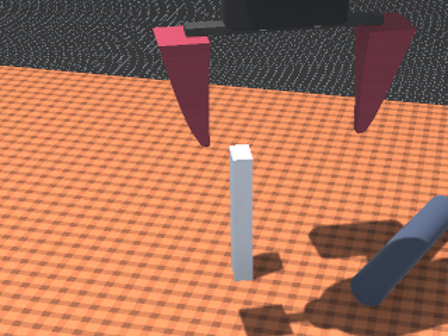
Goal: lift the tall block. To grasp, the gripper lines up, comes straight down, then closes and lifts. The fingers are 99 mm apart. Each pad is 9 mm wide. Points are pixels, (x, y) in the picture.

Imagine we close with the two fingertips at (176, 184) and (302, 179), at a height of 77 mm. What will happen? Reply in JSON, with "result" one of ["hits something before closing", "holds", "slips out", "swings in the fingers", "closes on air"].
{"result": "holds"}
